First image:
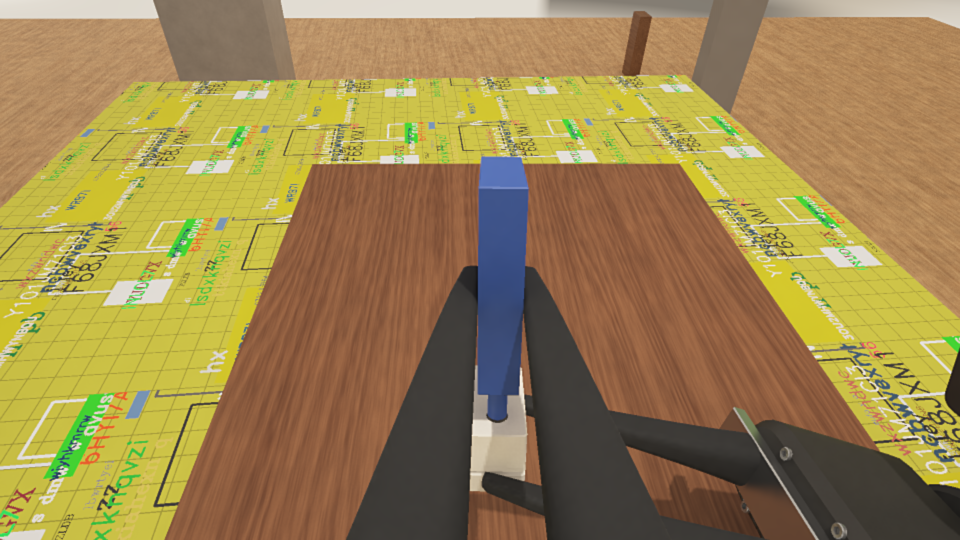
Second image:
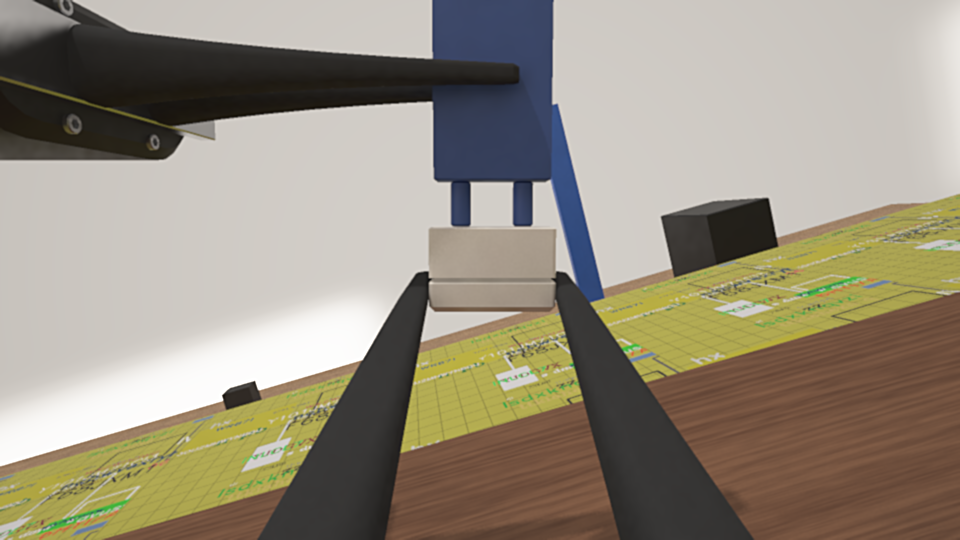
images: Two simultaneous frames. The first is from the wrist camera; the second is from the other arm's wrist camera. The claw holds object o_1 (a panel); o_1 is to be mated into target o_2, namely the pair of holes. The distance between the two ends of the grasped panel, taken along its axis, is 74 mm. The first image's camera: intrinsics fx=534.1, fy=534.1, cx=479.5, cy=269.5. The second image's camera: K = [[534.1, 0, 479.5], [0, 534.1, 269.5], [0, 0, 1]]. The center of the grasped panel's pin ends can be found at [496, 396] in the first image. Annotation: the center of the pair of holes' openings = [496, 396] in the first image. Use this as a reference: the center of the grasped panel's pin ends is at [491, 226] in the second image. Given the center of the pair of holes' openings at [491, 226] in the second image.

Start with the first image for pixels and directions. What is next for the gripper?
It's lined up and straight, so slide it straight in.
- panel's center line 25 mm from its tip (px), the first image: [498, 330]
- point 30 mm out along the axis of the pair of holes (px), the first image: [498, 316]
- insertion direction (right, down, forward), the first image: [-0.01, 0.91, 0.42]
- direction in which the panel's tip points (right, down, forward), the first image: [-0.01, 0.91, 0.42]
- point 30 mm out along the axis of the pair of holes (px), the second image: [492, 122]
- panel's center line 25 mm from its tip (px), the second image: [491, 139]
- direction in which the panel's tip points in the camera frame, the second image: [0.00, 0.99, 0.10]
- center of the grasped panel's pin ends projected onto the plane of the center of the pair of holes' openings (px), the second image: [491, 226]
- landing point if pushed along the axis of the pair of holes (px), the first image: [496, 396]
